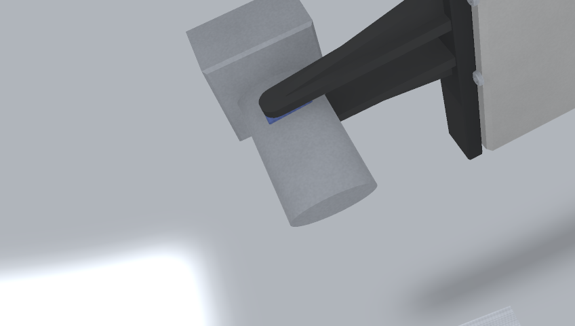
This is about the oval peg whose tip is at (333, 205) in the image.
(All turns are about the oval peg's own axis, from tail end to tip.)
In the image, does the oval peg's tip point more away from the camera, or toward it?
Toward
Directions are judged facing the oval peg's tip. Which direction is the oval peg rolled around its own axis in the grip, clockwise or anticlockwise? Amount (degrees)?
Clockwise, 5.0 degrees
